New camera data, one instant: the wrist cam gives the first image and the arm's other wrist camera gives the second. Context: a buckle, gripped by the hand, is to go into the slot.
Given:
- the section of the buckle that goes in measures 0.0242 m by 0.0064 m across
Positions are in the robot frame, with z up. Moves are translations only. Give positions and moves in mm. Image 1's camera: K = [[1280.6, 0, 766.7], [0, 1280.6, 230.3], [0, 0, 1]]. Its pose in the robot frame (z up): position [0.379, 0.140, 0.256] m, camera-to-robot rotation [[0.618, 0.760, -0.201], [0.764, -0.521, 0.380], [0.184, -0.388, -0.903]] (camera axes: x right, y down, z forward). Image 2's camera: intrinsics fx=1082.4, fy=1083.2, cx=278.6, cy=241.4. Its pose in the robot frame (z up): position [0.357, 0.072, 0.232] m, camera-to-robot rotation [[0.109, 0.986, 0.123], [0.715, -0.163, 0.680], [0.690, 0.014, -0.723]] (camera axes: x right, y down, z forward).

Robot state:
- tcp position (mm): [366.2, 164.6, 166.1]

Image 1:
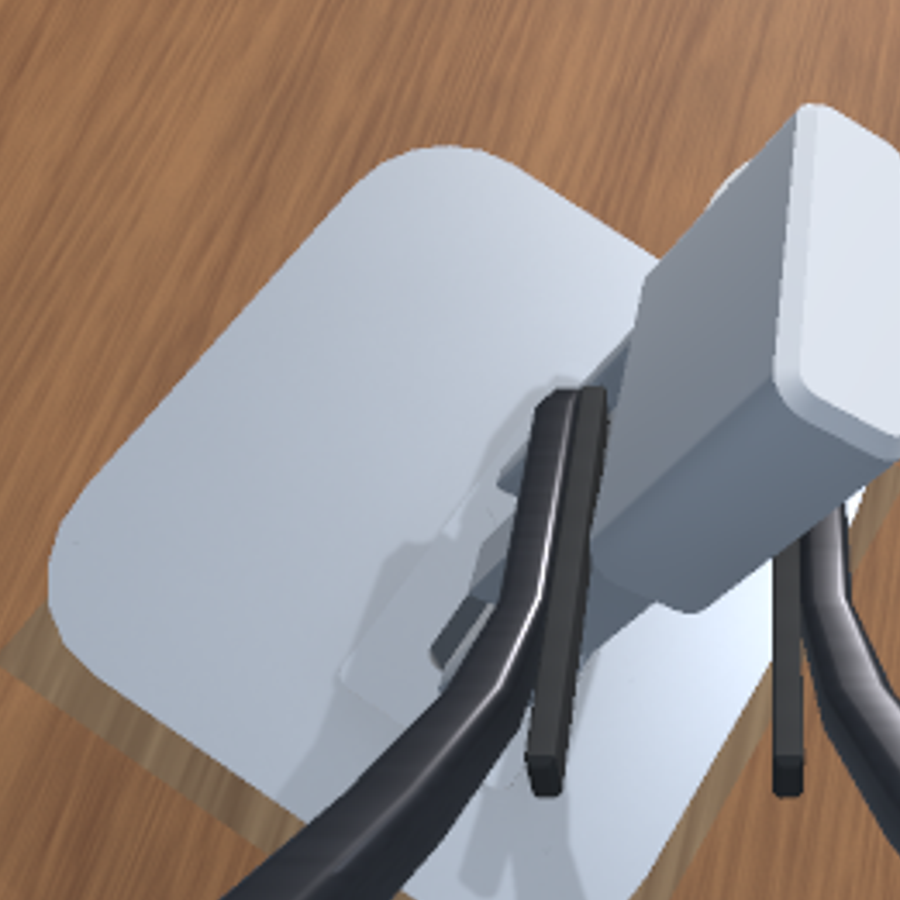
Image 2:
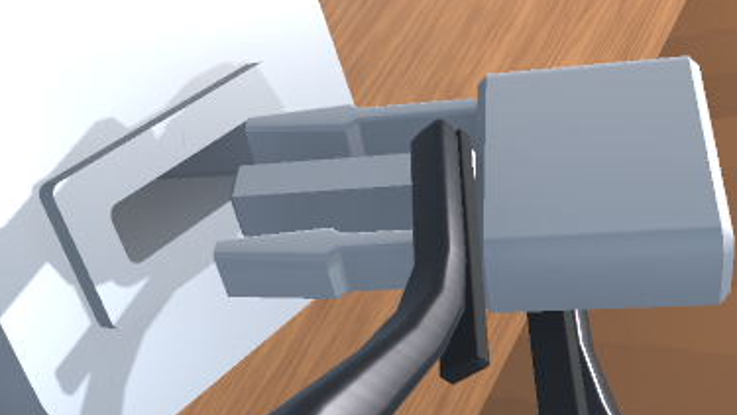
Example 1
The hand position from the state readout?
[366.2, 164.6, 166.1]
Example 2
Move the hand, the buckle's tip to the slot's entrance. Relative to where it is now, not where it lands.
[-1.3, 4.7, -12.5]
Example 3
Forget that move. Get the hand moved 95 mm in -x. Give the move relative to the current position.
[-95.0, 0.0, 0.0]
